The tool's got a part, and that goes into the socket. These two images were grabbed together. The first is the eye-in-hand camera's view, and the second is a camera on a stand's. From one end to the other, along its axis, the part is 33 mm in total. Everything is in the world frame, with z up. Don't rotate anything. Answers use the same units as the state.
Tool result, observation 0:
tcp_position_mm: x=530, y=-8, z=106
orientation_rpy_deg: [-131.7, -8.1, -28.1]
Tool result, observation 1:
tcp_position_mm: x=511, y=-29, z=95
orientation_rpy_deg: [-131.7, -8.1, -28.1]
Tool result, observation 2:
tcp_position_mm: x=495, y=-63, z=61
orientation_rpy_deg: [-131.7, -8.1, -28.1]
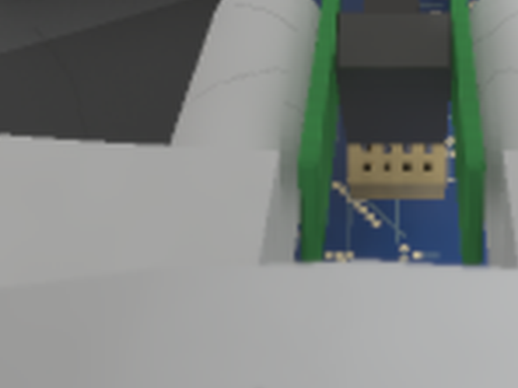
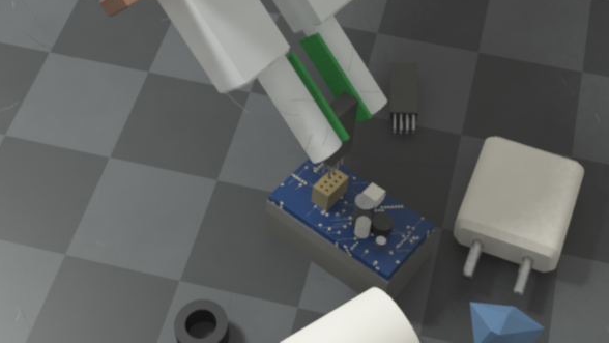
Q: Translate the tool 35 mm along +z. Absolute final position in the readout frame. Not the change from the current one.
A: x=495, y=-63, z=96
